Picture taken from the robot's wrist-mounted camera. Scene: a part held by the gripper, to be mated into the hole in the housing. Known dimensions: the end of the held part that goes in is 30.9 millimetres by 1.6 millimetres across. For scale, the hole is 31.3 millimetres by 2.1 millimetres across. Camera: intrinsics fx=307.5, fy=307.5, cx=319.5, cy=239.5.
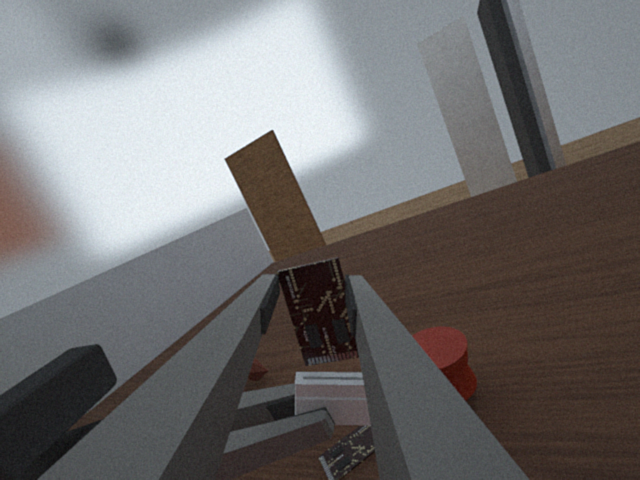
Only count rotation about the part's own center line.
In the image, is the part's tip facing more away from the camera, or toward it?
away

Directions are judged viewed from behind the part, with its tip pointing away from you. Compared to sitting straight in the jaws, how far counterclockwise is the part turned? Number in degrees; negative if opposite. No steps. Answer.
-7

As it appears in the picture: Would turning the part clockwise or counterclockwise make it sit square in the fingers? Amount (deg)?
7° counterclockwise

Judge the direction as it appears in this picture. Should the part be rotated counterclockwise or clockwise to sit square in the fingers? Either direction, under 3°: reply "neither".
counterclockwise
